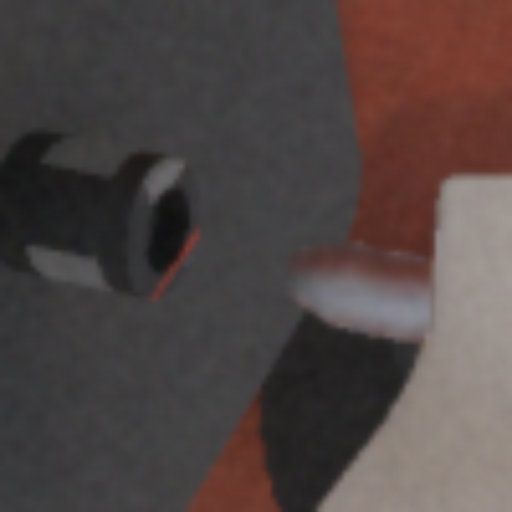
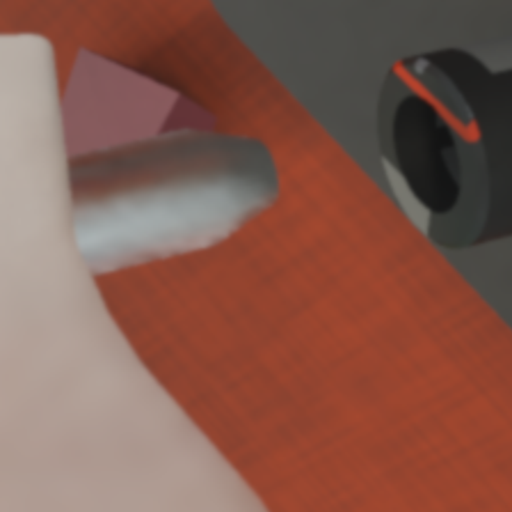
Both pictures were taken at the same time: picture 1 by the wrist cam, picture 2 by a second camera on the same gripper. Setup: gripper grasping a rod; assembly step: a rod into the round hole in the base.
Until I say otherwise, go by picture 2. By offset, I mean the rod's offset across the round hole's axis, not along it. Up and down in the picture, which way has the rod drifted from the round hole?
Up

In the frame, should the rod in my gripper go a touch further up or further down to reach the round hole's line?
down

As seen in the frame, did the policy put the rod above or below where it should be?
Above

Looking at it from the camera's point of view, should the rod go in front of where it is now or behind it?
behind

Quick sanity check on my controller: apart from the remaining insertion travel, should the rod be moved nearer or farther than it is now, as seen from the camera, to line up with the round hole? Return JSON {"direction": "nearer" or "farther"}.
{"direction": "farther"}

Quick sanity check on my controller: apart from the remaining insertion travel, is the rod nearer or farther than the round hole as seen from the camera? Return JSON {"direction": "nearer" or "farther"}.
{"direction": "nearer"}
